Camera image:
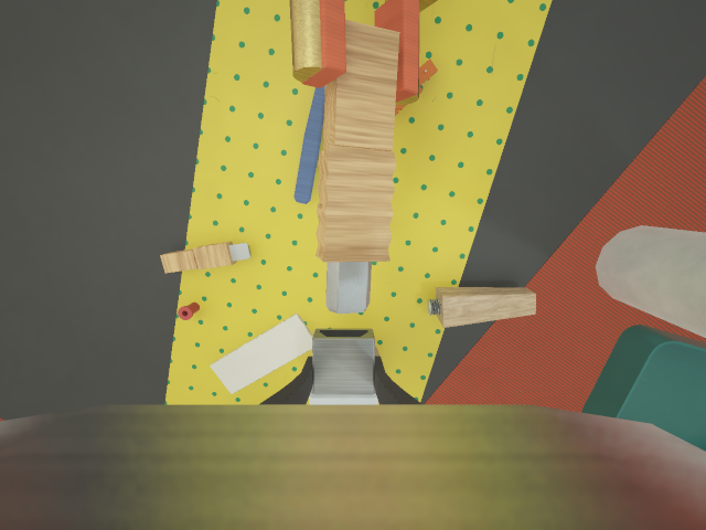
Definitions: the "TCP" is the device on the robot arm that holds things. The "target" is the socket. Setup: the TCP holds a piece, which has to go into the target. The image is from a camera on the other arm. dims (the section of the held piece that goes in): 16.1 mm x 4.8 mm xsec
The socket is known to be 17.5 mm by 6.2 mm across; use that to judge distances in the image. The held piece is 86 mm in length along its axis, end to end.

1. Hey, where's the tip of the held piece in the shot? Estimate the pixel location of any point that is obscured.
(349, 311)

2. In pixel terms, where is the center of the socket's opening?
(343, 333)

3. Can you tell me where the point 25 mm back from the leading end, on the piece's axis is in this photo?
(352, 239)

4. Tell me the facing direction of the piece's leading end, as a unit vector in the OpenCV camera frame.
[-0.04, 0.99, 0.15]

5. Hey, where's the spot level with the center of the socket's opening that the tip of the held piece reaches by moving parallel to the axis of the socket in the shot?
(349, 332)

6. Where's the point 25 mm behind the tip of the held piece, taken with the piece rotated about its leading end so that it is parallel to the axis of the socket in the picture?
(349, 239)

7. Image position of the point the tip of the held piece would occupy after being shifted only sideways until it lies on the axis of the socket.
(343, 312)

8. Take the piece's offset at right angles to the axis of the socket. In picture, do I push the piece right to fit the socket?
No

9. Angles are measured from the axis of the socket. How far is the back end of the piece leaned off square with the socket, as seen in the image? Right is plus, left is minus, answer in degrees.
2°

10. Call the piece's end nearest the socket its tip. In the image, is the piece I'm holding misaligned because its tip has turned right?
No

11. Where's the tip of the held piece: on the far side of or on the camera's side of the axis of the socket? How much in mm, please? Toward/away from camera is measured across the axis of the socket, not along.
0.9 mm to the far side

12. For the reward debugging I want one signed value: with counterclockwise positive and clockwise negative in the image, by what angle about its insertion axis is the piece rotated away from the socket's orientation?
18°

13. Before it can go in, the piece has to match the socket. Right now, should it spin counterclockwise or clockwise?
clockwise
